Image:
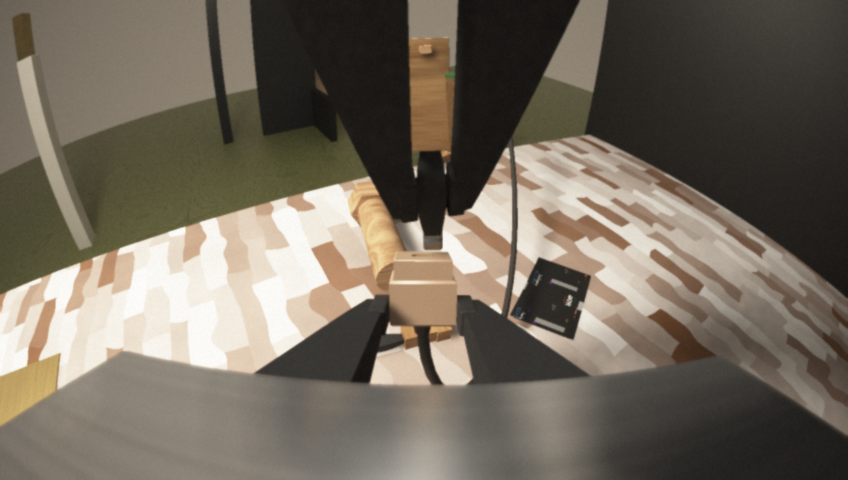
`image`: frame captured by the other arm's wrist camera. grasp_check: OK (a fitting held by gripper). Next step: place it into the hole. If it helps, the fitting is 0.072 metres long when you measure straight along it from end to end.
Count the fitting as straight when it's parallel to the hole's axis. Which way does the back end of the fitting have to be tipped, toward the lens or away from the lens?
Away from the lens
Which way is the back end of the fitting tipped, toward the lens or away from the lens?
Toward the lens
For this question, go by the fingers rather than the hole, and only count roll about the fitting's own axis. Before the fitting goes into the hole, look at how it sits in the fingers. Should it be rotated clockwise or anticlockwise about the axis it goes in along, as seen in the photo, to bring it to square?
It should be rotated anticlockwise.
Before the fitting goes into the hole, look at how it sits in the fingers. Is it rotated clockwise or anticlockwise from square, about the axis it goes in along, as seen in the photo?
It's rotated clockwise from square.
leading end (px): (433, 247)
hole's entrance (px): (422, 255)
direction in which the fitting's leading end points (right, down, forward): [0.04, 0.85, 0.53]
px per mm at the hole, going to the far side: 0.5
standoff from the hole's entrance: 3 mm
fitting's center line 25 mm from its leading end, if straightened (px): (433, 178)
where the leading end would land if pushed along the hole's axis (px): (433, 255)
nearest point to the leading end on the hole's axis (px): (422, 247)
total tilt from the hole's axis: 24 deg
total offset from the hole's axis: 4 mm
